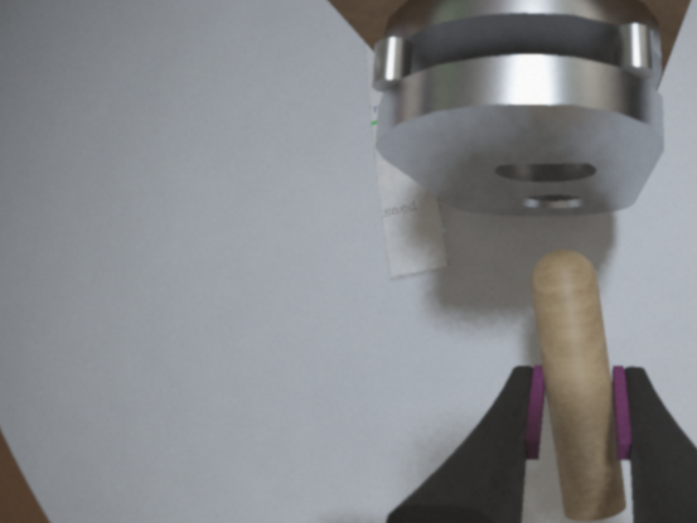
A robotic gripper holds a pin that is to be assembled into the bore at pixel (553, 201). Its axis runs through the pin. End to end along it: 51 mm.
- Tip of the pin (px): (559, 250)
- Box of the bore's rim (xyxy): [524, 196, 582, 207]
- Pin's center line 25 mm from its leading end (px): (577, 381)
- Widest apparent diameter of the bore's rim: 59 px
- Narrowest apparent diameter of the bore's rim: 11 px
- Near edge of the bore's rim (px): (553, 196)
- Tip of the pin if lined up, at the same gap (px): (553, 258)
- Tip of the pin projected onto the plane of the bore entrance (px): (559, 183)
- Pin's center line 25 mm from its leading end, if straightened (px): (559, 381)
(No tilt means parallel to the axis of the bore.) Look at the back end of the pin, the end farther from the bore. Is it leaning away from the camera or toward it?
Toward it
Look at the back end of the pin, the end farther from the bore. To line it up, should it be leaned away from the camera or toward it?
Away
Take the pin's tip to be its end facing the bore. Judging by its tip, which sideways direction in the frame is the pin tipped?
Left
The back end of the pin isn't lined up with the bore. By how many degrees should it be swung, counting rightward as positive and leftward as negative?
-8°
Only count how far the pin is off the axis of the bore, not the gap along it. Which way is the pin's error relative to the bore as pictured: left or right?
Right
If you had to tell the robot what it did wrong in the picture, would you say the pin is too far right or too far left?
I'd say it's too far right.
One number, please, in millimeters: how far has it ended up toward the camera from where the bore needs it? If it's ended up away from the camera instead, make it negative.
+18.5 mm
